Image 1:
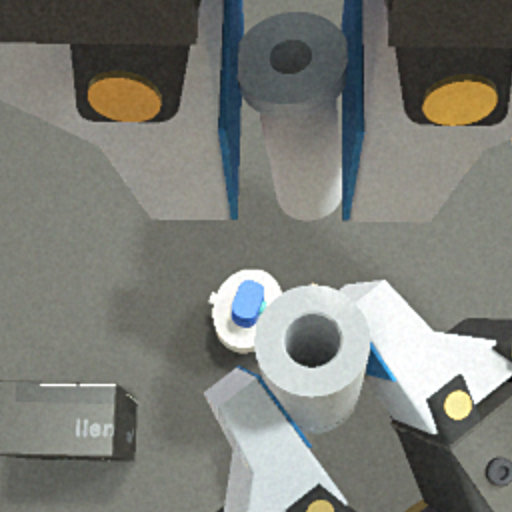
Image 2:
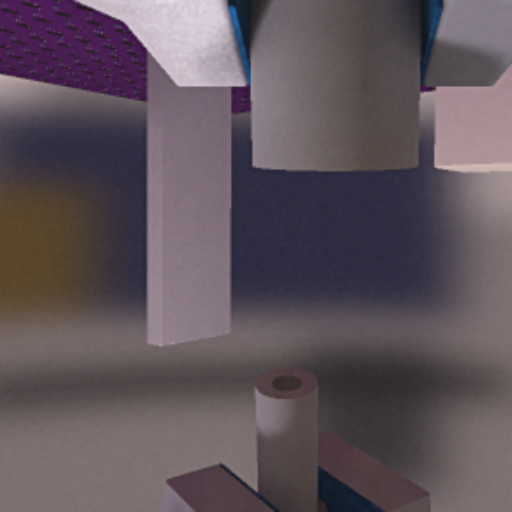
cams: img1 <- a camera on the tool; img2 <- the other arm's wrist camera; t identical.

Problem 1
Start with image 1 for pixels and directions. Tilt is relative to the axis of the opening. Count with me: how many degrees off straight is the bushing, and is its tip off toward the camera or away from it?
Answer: 6 degrees, toward the camera.

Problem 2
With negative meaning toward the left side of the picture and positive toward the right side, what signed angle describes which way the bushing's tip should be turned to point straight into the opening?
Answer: -4°

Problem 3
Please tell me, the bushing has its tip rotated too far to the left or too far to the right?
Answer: Too far to the right.

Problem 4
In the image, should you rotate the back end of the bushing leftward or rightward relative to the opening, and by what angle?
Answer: Rightward, 4°

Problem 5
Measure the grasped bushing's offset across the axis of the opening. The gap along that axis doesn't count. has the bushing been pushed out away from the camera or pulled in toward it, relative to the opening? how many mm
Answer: pushed out away from the camera, 9.6 mm

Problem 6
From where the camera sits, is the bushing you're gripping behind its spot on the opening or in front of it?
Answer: Behind
